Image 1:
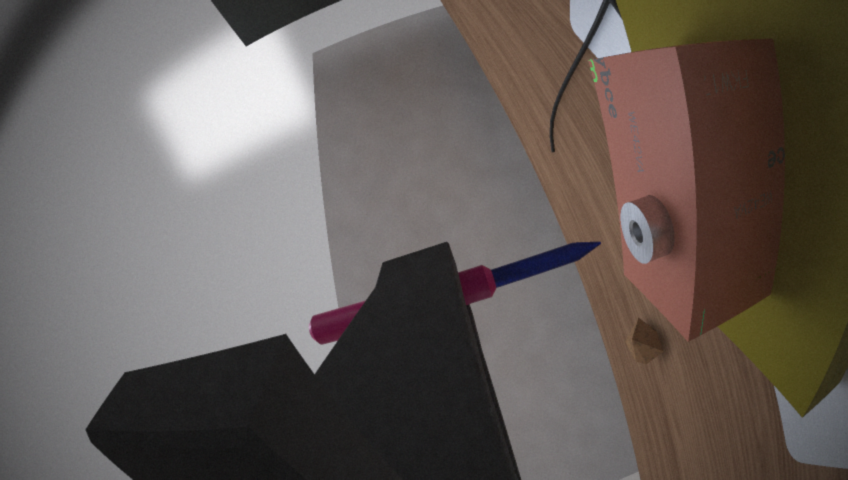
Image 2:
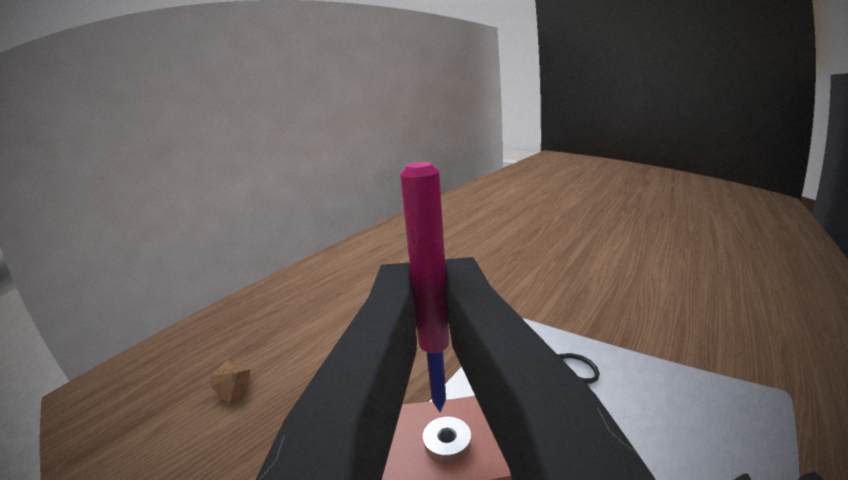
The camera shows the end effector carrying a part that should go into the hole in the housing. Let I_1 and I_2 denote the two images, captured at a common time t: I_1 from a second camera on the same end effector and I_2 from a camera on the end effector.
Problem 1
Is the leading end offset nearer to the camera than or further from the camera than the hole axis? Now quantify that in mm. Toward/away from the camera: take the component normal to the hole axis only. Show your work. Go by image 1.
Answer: Image 1: leading end at [600, 242], hole at [635, 233]
Image 2: leading end at [440, 411], hole at [446, 435]
Let g be the gap along the axis, d the offset away from image 1's camera, and s the offset downward in image 1
s ≈ -1.0 mm
In image 1 it looks 11.6 mm out along the axis: 0.9 g + 0.44 d = 11.6
In image 2 it looks -2.1 mm across the axis (right is positive): -0.57 d - 0.82 s = -2.1
Solving: g = 10.4 mm, d = 5.1 mm
Answer: 5.1 mm further
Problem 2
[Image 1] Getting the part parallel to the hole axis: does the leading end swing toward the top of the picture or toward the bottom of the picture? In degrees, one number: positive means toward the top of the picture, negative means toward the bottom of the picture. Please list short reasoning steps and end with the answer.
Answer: Leading end at [600, 242]
50 mm back along its center line: [446, 293]
If it were straight, that would be at [446, 293]
The difference has a component of 0.0 px toward the top of the picture
At about 3.32 px/mm, that's 0.0 / 3.32 = 0.0 mm
Its tail end leans asin(0.0 / 50) = 0° that way
Answer: 0
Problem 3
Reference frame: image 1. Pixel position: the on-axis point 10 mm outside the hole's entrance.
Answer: [608, 243]
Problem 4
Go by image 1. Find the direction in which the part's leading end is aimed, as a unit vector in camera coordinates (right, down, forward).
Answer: [0.95, -0.30, -0.11]
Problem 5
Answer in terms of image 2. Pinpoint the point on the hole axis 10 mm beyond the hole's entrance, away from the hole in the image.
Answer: [446, 421]
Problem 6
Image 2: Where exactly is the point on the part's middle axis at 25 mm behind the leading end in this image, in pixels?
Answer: [436, 368]
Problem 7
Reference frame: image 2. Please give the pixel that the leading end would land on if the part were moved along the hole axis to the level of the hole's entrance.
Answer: [441, 426]
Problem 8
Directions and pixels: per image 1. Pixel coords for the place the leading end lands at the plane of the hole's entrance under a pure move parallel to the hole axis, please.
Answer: [628, 232]
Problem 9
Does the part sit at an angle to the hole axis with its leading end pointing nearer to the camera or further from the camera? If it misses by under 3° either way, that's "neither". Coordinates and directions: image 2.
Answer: neither
